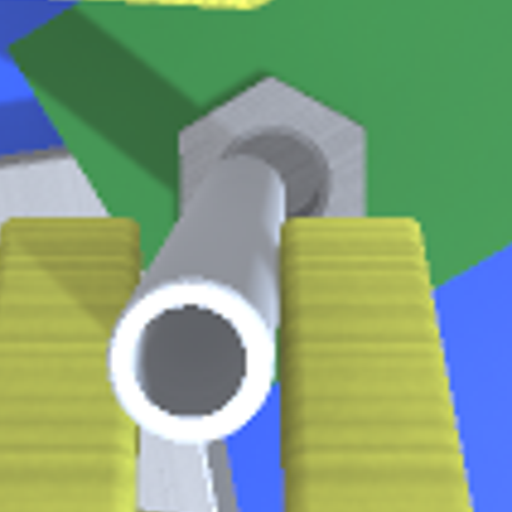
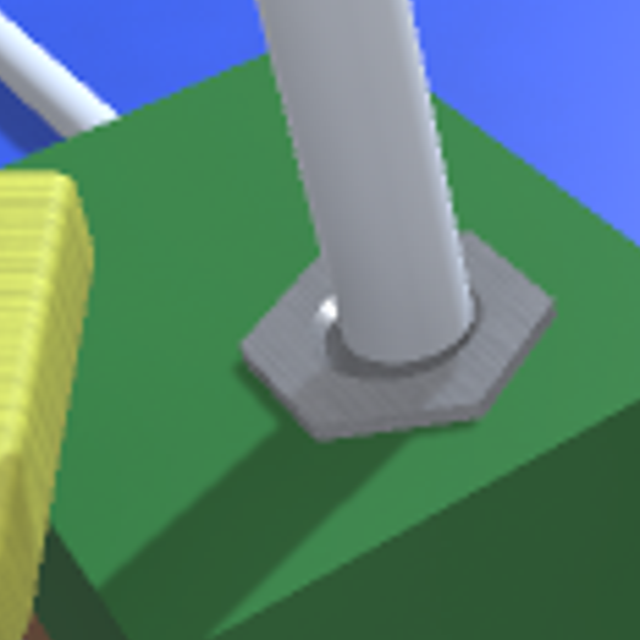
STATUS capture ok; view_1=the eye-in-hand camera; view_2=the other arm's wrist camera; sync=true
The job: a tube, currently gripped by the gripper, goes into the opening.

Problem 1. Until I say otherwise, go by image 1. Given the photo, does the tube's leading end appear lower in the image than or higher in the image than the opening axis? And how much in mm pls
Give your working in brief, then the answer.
Tip at (242, 198), opening at (272, 183)
Gap along the axis ≈ 2.7 mm
Pushed straight in, it lands at (243, 196)
Its miss has a component of 12.8 px toward the bottom of the picture
Scale that way ≈ 9.13 px/mm
Offset = 12.8 / 9.13 = 1.4 mm
Final answer: Lower, 1.4 mm
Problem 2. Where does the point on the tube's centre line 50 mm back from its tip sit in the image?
(223, 256)
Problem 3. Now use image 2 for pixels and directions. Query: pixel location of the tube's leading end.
(407, 319)
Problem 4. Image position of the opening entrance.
(395, 322)
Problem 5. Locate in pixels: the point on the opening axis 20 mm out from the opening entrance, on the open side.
(341, 92)
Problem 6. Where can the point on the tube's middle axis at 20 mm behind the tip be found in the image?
(352, 81)
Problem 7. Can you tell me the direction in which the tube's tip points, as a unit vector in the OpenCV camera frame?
[0.14, 0.79, 0.59]
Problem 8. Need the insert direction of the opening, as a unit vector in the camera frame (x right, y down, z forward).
[0.14, 0.79, 0.59]
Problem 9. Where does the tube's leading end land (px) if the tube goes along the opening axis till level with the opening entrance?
(414, 348)
